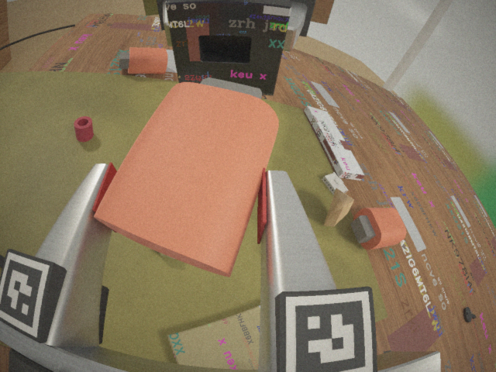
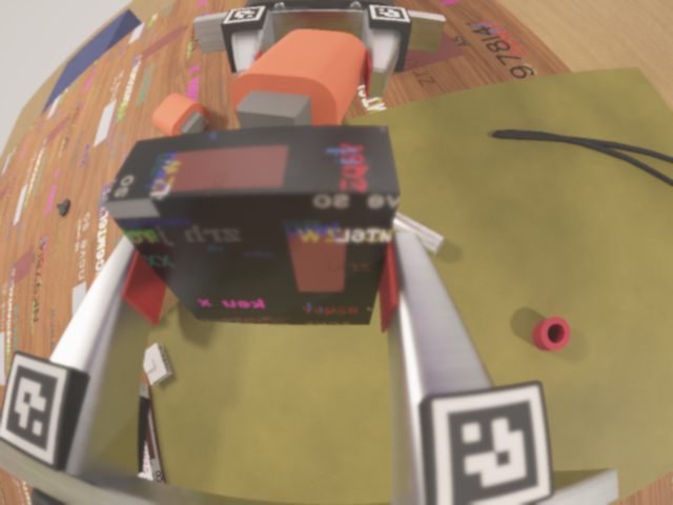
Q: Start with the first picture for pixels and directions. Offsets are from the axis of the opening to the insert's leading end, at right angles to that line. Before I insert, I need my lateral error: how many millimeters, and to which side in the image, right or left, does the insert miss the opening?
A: 5 mm, right

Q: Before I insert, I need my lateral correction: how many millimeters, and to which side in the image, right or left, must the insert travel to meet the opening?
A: 5 mm, left

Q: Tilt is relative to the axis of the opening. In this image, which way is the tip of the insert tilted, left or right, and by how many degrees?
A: Right, 16 degrees

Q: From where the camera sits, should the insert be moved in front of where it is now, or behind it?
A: behind

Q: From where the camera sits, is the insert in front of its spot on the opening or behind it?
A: in front

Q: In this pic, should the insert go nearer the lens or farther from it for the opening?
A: Farther
